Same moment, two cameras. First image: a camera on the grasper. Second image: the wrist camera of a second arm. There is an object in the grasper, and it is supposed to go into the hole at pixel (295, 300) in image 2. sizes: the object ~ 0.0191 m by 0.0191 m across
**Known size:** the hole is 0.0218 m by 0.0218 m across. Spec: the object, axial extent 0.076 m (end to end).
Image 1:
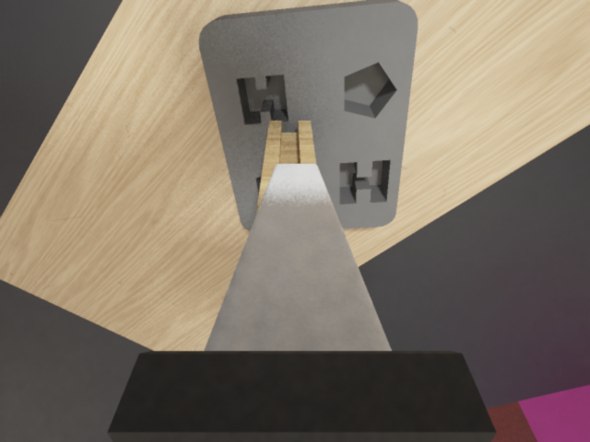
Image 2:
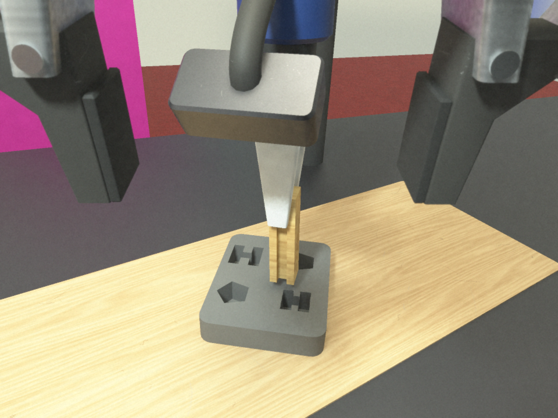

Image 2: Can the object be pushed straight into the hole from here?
No. Swing the object's rear end 2.2 degrees to the right, pivoting on its tip. Twist it 5.1 degrees anticlockwise, as seen from its rear end. Shift the object 0.010 m to the right and 0.017 m nearer to the camera. Then guide it straight in.

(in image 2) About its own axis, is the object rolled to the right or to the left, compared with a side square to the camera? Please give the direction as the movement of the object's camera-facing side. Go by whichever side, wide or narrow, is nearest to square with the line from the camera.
left
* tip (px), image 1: [290, 140]
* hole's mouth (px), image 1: [263, 101]
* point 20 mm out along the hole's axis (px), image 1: [258, 116]
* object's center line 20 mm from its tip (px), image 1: [290, 159]
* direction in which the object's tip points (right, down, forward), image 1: [-0.01, -0.60, 0.80]
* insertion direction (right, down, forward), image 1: [0.03, -0.61, 0.79]
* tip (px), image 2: [284, 275]
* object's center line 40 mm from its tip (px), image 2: [284, 233]
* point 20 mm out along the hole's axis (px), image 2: [297, 280]
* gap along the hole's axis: 0.009 m
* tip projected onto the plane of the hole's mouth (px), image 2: [283, 284]
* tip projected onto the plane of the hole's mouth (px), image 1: [290, 132]

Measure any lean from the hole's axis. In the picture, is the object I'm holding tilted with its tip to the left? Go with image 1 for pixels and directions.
Yes

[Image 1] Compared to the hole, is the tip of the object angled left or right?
Left.
